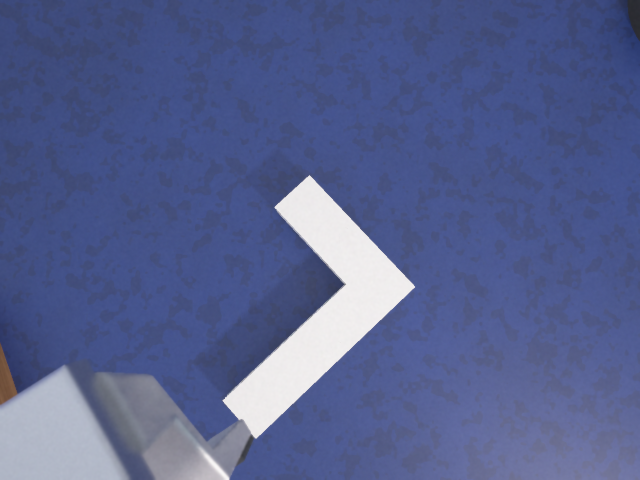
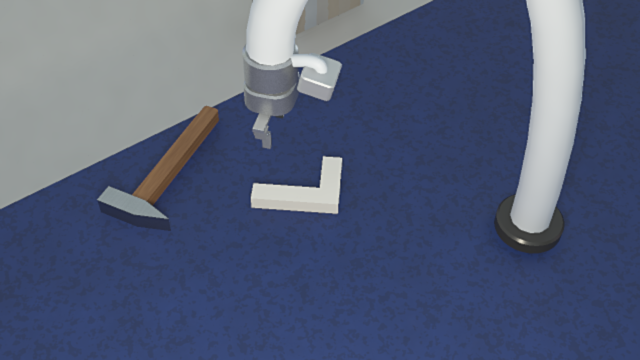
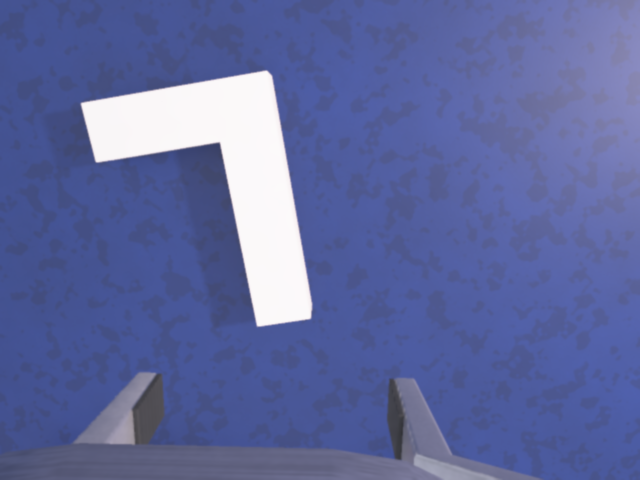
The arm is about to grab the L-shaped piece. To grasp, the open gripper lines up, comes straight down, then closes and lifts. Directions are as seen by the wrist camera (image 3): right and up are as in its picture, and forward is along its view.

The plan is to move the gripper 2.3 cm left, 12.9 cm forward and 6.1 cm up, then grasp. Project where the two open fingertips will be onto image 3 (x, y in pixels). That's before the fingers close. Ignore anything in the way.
(201, 180) and (302, 182)

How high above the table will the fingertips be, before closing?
1.5 cm

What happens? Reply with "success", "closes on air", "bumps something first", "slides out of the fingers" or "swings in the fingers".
success

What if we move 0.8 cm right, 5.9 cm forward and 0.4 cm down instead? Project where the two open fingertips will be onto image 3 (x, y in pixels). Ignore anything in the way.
(242, 352) and (387, 355)

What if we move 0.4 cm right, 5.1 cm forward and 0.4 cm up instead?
(228, 330) and (379, 333)

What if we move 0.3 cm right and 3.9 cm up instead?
(180, 213) and (404, 217)

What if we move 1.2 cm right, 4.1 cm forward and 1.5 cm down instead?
(246, 401) and (408, 404)

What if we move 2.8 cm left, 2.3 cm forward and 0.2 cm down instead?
(82, 374) and (266, 378)

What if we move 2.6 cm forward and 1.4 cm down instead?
(194, 416) and (374, 420)
